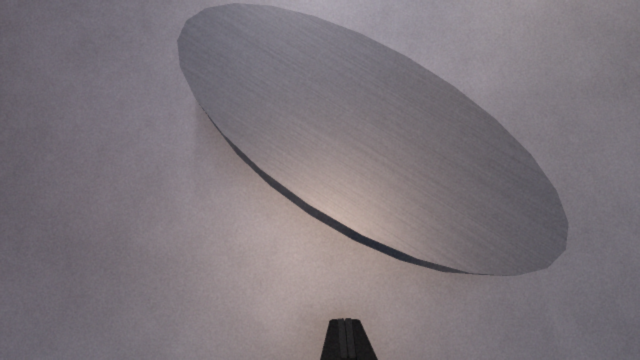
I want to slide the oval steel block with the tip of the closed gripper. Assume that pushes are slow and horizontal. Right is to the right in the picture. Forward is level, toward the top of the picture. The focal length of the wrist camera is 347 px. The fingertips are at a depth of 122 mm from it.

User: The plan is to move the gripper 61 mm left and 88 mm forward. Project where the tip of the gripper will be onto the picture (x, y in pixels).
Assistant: (191, 97)

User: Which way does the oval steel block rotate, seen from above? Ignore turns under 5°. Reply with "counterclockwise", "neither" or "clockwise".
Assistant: neither
